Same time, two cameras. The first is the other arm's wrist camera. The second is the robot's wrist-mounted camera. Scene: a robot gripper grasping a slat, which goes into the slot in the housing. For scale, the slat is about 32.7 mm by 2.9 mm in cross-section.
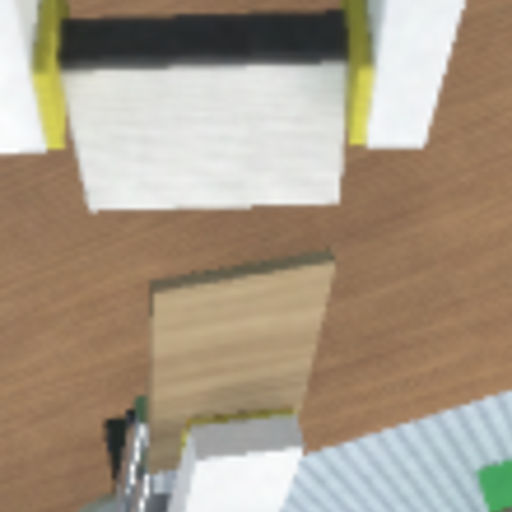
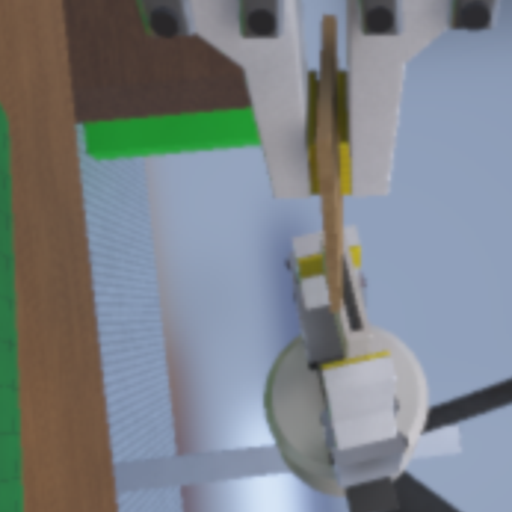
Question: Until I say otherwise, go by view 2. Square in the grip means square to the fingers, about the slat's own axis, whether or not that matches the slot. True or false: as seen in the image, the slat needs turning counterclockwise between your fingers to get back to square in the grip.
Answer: True
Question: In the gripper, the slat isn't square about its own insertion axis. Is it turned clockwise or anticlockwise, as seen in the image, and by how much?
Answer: clockwise, 3°
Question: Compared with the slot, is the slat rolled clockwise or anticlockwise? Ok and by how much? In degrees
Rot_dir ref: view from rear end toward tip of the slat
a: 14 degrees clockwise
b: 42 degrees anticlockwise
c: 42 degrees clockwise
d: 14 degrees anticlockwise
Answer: a
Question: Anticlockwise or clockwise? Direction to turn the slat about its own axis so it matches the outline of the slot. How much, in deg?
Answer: Anticlockwise, 14 degrees
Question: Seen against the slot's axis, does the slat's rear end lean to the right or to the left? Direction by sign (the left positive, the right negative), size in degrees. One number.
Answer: 1
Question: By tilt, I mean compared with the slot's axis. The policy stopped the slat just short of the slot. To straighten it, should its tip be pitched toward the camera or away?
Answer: Its tip should be pitched away from the camera.
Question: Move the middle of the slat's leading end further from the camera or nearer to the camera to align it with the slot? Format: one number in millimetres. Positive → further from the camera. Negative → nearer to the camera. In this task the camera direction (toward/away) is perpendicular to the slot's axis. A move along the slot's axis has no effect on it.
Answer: 4.6
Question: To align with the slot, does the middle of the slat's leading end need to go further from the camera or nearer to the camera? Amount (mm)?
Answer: Further, 4.6 mm
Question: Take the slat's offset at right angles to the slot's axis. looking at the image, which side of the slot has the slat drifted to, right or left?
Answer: left
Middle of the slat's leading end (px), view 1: [244, 270]
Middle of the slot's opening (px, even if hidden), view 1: [213, 187]
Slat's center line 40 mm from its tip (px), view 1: [228, 389]
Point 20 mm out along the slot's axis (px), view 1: [219, 265]
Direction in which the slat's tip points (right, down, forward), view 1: [0.08, -0.55, -0.83]
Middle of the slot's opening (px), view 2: [344, 281]
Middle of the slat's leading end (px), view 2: [337, 259]
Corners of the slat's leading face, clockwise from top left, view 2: [333, 209], [343, 209], [340, 312], [330, 311]
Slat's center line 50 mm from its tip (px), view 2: [330, 137]
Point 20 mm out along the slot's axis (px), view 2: [344, 252]
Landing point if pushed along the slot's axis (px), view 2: [338, 294]
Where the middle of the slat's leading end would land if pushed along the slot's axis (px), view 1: [240, 171]
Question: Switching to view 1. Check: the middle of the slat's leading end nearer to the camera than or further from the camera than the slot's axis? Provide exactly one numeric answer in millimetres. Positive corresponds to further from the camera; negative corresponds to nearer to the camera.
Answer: 2.8
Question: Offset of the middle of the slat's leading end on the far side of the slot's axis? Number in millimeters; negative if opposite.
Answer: 2.8
